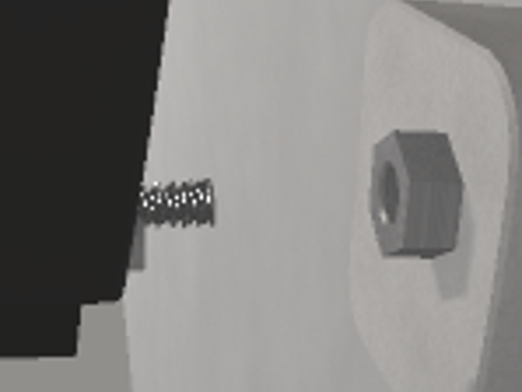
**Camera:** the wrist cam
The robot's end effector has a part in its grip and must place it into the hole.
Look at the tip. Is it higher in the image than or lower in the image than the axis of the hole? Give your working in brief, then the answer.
Tip at (213, 202), hole at (388, 194)
Gap along the axis ≈ 21.2 mm
Pushed straight in, it lands at (383, 205)
Its miss has a component of 10.4 px toward the bottom of the picture
Scale that way ≈ 8.37 px/mm
Offset = 10.4 / 8.37 = 1.2 mm
Final answer: Lower
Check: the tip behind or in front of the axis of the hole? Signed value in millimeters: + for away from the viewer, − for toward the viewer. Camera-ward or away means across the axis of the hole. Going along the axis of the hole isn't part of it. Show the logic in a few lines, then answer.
Tip at (213, 202), hole at (388, 194)
Gap along the axis ≈ 21.2 mm
Pushed straight in, it lands at (383, 205)
Its miss has a component of 5.0 px away from the viewer
Scale that way ≈ 2.59 px/mm
Offset = 5.0 / 2.59 = 1.9 mm
Final answer: 1.9
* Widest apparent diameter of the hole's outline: 58 px
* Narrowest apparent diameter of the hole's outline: 18 px
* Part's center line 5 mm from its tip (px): (171, 205)
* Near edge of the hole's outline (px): (397, 194)
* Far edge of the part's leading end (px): (211, 202)
